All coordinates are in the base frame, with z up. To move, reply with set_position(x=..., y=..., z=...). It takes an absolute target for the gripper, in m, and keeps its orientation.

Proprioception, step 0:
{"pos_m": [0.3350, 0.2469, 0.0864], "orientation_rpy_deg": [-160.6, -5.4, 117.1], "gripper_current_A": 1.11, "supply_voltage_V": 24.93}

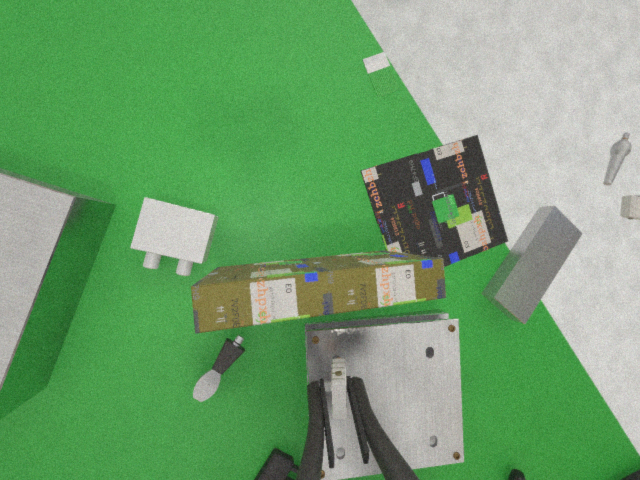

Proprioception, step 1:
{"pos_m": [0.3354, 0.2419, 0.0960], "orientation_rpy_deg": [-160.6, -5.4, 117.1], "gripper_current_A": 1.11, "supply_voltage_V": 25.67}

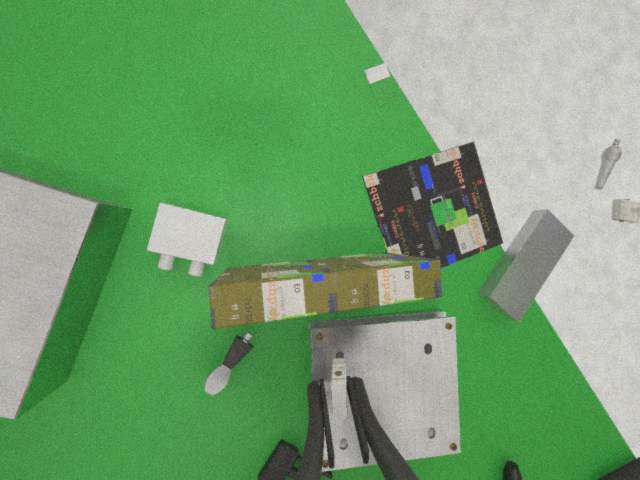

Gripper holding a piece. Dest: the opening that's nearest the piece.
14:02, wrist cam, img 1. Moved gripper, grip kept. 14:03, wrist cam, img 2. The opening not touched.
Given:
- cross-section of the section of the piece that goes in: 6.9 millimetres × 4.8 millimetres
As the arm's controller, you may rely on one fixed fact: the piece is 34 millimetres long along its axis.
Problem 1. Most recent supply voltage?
25.67 V
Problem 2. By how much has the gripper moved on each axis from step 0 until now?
[0.0004, -0.0050, 0.0096]
